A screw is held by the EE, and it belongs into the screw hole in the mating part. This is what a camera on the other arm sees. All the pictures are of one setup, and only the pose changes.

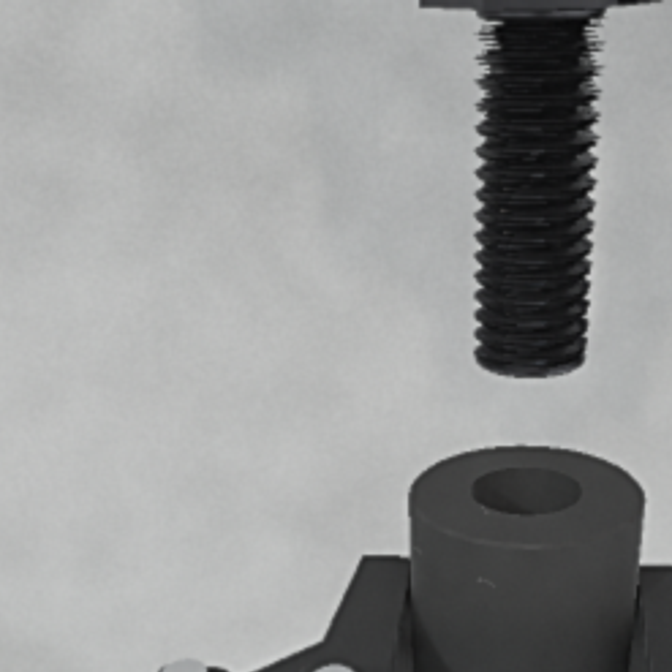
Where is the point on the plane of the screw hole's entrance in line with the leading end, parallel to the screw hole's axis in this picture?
[525, 490]
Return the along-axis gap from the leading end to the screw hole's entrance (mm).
14.7

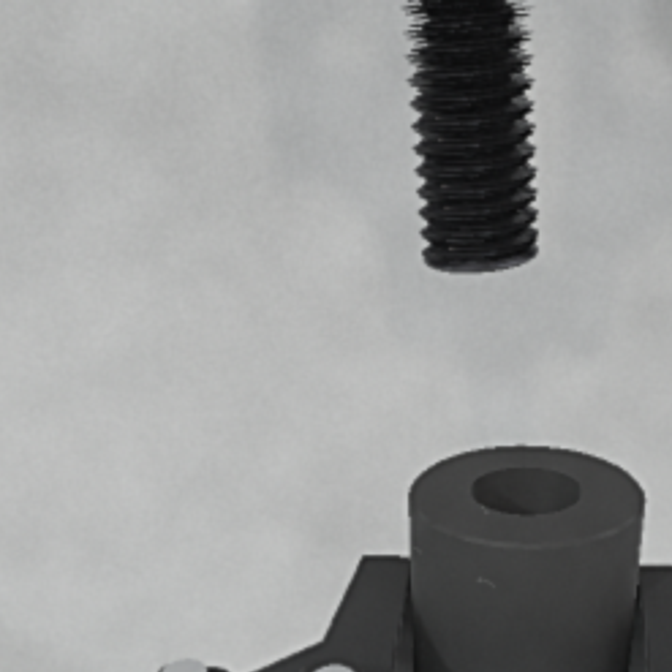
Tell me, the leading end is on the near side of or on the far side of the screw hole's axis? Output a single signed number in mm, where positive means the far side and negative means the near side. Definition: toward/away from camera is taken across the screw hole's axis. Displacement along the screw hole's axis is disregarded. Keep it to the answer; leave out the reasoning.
0.9
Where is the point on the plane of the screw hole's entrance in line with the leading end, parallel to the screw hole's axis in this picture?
[478, 486]
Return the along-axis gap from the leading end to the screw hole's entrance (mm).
24.8

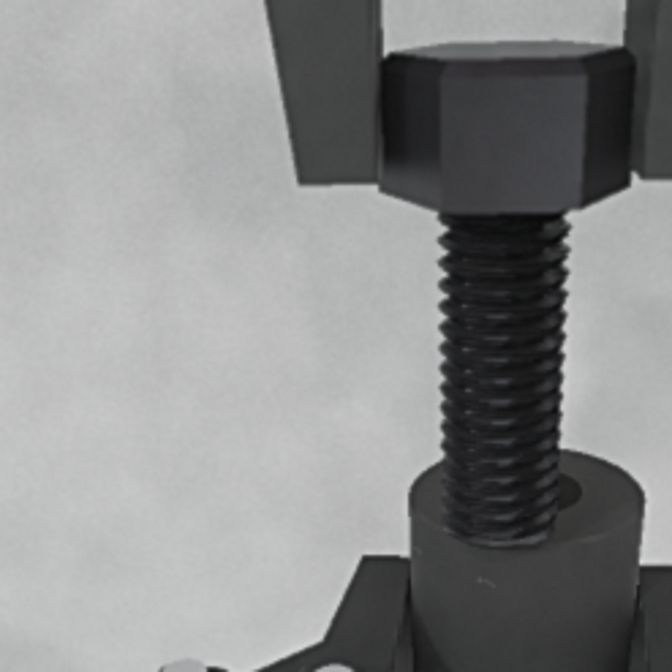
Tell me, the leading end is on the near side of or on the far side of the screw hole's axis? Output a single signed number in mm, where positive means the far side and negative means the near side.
-11.7
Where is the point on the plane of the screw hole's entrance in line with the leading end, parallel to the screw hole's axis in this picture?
[499, 538]
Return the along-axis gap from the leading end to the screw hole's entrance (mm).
1.6

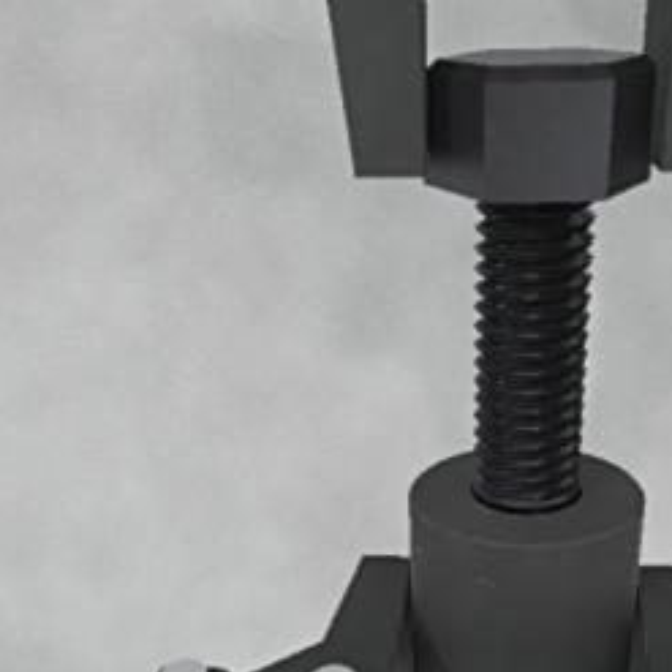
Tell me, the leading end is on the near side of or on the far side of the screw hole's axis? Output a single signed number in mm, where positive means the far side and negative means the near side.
0.0
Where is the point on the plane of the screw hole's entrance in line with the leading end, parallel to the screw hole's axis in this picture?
[526, 490]
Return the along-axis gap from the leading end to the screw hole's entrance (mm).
0.2

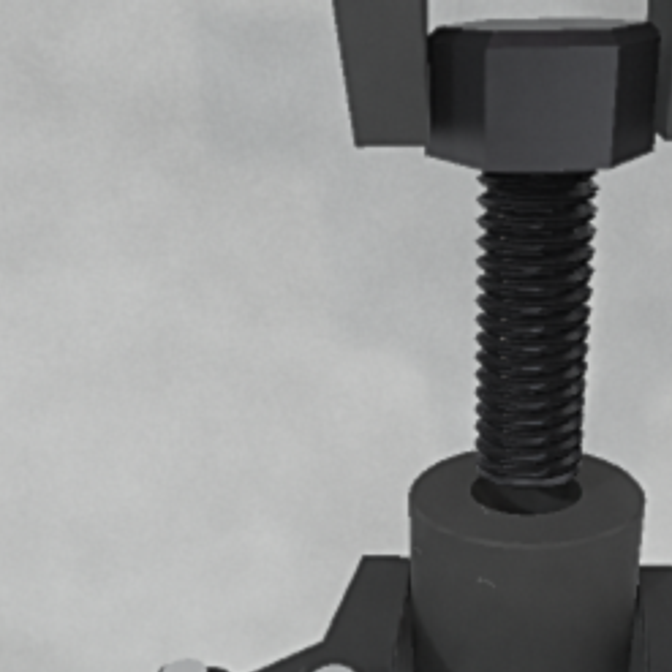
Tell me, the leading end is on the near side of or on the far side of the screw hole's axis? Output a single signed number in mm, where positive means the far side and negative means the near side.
0.0
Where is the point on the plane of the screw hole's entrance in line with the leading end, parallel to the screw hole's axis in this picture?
[526, 490]
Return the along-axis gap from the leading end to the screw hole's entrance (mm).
2.7

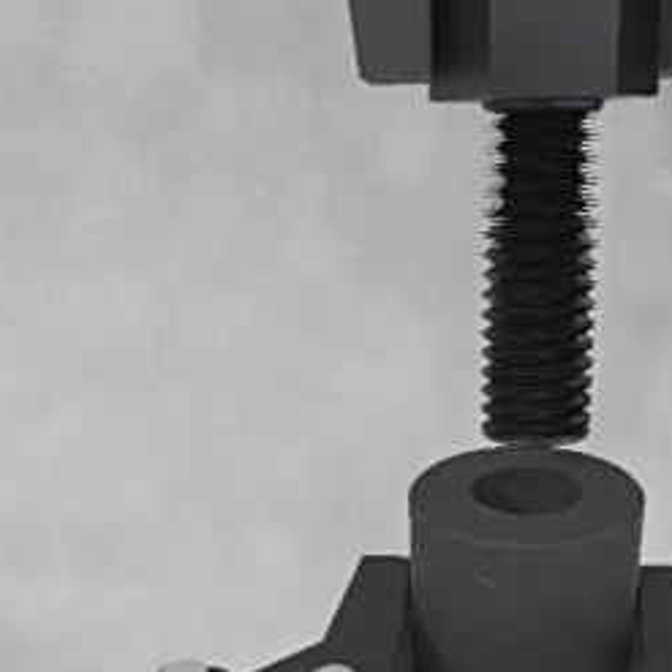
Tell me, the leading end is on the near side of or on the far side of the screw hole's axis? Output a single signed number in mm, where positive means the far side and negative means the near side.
-1.4
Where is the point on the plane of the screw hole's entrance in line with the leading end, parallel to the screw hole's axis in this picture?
[533, 495]
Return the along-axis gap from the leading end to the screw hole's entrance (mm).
7.2

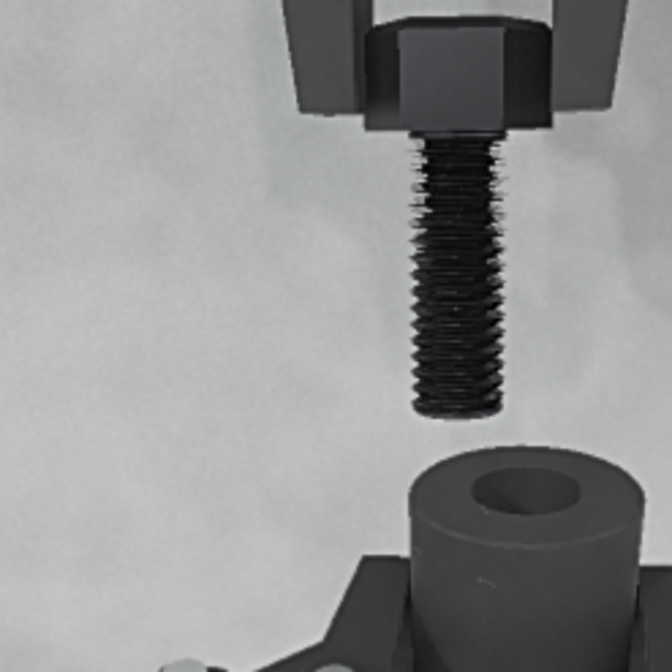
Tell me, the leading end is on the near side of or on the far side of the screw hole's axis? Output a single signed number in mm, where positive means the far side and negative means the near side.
19.7
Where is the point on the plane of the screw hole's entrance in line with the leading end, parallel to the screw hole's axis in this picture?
[457, 424]
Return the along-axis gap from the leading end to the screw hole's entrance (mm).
1.9

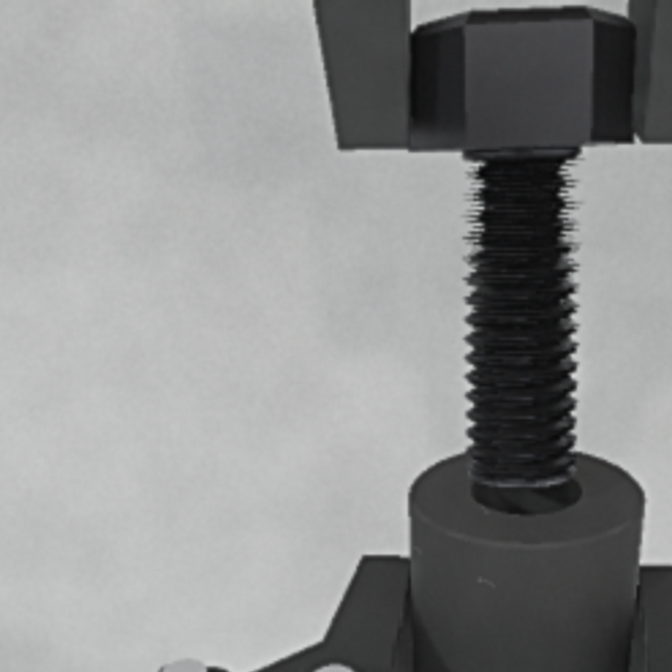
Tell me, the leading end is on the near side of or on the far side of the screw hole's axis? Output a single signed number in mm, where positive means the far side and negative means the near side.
-3.6
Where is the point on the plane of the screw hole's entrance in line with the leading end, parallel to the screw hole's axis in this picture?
[520, 504]
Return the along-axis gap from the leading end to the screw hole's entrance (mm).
3.4
